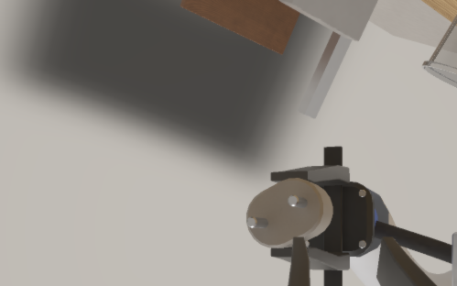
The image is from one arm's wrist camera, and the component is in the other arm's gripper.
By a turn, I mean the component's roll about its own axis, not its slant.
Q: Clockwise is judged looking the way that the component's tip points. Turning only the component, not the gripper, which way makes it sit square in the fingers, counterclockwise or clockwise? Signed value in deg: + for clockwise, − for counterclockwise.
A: -26
